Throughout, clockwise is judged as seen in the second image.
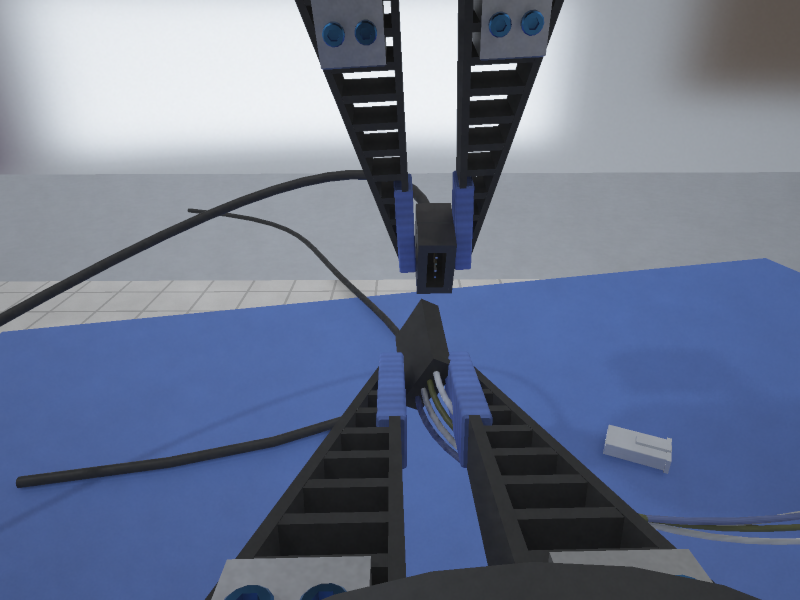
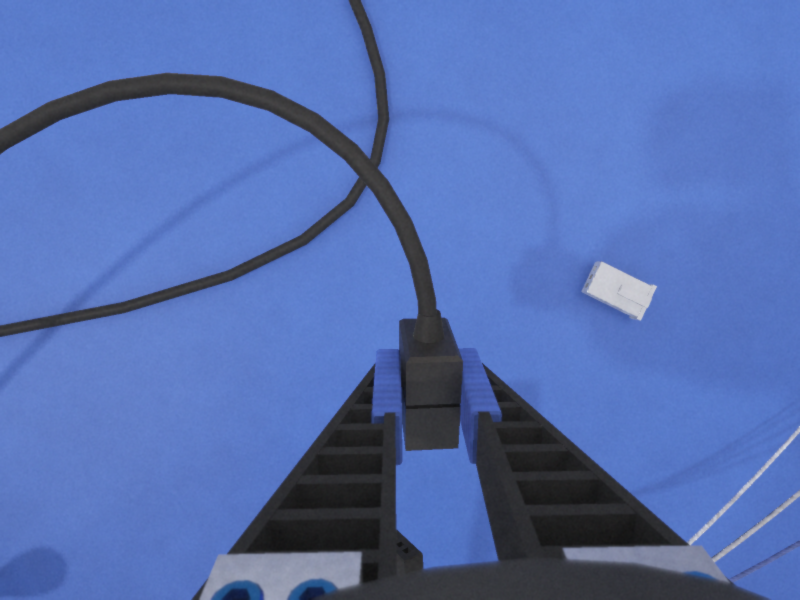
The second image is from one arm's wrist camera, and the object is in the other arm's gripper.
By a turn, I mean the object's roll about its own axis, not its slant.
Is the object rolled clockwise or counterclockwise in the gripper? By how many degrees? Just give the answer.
Counterclockwise, 28.7°
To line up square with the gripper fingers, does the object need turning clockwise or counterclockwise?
Clockwise
